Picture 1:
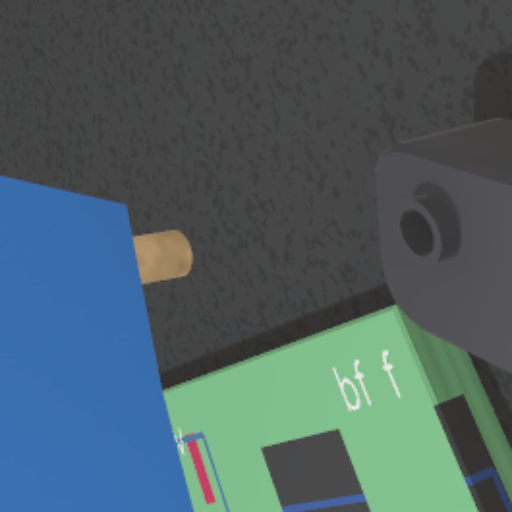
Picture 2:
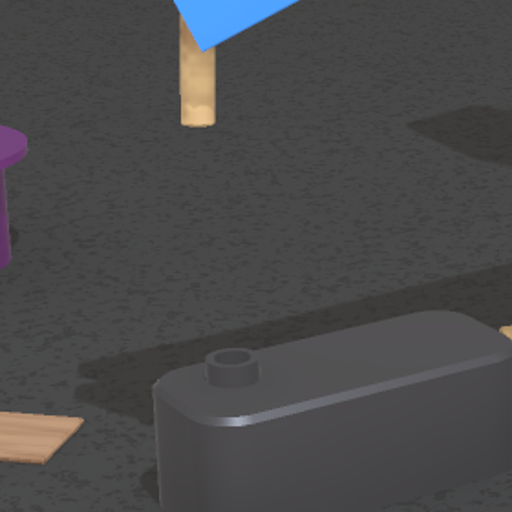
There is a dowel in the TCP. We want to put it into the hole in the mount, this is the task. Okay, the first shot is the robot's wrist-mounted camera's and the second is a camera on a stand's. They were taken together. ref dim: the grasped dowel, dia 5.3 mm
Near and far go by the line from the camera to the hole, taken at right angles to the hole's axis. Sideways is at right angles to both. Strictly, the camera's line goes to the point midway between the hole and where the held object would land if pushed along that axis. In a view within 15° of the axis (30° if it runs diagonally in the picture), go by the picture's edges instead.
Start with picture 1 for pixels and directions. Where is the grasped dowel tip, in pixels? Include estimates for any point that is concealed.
[180, 252]
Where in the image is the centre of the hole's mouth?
[416, 232]
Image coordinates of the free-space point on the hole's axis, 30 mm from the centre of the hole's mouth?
[236, 286]
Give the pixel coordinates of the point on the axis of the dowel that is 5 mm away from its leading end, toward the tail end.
[147, 258]
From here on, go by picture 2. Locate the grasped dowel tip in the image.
[197, 124]
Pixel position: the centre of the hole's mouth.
[232, 357]
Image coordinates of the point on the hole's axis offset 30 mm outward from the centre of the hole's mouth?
[223, 175]
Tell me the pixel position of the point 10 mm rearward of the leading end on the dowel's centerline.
[197, 60]
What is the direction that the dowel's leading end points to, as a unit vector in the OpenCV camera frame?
[-0.01, 0.99, 0.17]
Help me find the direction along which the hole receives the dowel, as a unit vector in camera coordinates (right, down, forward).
[0.03, 0.94, 0.33]
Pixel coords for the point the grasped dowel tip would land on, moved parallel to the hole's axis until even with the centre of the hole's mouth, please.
[209, 349]
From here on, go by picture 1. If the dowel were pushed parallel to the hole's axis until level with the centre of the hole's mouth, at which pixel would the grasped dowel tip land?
[406, 190]
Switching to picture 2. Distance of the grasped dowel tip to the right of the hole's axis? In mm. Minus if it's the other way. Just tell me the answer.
-3.5
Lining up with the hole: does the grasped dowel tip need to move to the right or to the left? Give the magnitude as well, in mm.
3.5 mm right
